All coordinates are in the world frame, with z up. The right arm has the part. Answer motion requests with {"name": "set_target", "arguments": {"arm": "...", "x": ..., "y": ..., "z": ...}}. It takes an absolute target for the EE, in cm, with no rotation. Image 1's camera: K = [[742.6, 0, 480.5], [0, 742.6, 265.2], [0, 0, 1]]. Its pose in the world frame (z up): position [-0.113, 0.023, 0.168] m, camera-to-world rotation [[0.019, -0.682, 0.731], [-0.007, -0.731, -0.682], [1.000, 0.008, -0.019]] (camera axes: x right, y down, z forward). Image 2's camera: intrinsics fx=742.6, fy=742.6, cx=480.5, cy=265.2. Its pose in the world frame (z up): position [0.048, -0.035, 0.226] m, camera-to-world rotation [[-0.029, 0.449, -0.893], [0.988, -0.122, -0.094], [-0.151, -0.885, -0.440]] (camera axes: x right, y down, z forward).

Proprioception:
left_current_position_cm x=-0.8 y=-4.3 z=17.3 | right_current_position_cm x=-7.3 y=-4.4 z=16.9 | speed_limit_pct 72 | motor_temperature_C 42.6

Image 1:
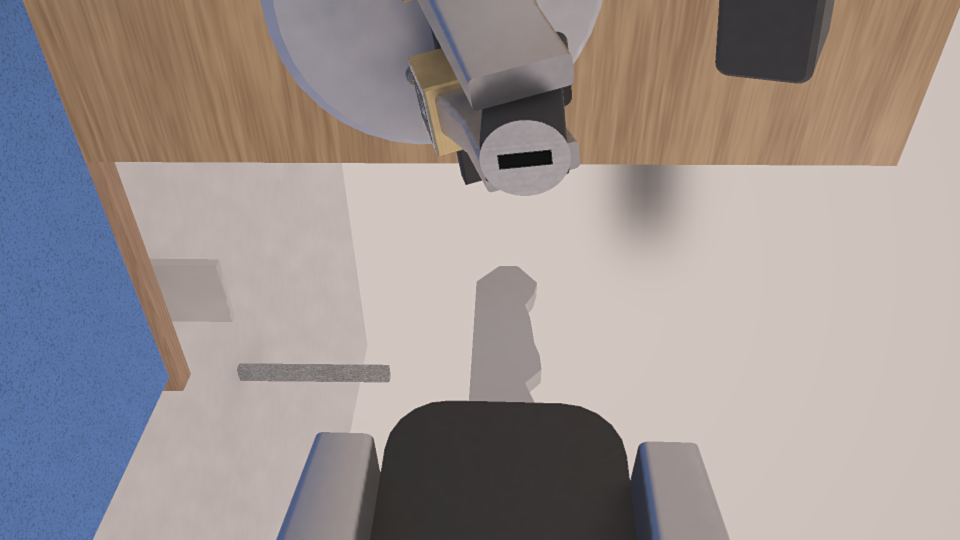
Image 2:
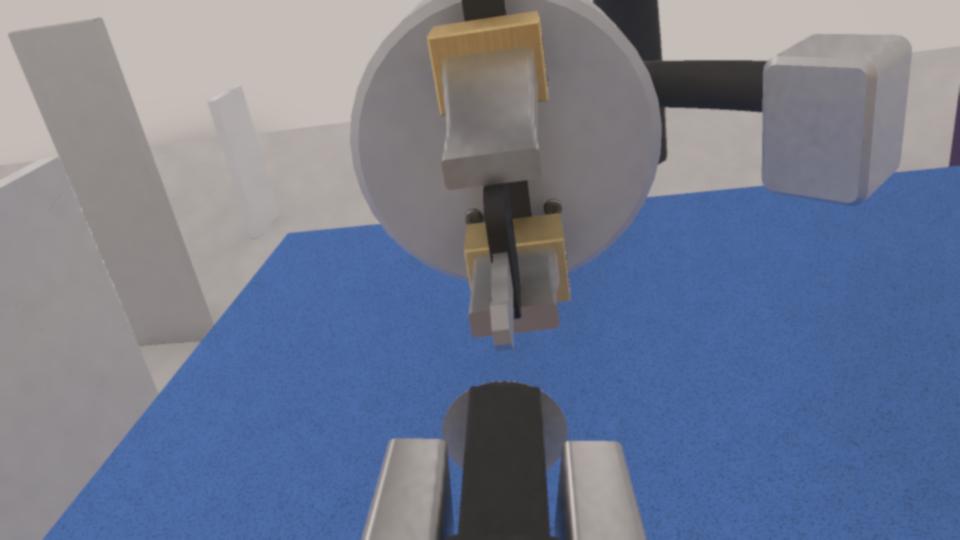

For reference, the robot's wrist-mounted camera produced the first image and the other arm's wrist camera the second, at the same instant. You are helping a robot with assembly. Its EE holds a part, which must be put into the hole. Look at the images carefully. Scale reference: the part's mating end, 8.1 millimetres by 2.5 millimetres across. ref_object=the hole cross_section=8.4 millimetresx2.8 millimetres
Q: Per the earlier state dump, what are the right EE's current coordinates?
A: x=-7.3 y=-4.4 z=16.9

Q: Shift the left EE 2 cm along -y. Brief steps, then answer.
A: Now at x=-0.8 y=-4.3 z=17.3
Move by x=0.0 y=-2.0 z=0.0
x: -0.8 + 0.0 = -0.8
y: -4.3 - 2.0 = -6.3
z: 17.3 + 0.0 = 17.3
Answer: {"name": "set_target", "arguments": {"arm": "left", "x": -0.8, "y": -6.3, "z": 17.3}}

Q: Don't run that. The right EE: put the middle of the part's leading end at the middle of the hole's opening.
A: {"name": "set_target", "arguments": {"arm": "right", "x": -4.8, "y": -4.3, "z": 17.2}}
